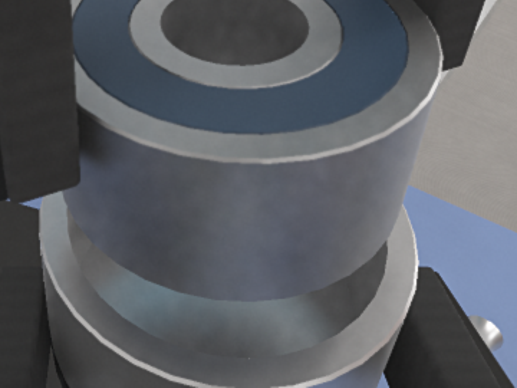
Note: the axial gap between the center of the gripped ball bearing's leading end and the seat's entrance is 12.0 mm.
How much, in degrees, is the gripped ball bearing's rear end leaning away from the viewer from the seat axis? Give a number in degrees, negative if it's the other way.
-1.4

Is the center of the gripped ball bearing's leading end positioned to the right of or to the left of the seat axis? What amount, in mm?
0.7 mm left

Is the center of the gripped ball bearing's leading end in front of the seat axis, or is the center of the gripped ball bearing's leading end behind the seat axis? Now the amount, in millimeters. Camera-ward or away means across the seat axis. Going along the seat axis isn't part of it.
1.2 mm in front

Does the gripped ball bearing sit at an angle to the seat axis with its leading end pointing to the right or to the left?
Right

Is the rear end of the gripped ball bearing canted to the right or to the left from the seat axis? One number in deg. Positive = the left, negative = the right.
2.0

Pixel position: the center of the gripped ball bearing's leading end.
(224, 151)

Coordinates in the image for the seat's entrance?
(223, 208)

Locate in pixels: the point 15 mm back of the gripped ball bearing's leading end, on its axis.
(230, 61)

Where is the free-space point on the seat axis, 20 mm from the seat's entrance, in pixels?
(236, 100)

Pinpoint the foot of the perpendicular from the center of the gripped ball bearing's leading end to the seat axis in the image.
(230, 146)

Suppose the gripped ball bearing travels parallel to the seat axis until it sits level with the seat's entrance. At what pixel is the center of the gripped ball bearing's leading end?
(217, 213)

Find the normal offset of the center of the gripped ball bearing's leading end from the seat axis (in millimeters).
1.3
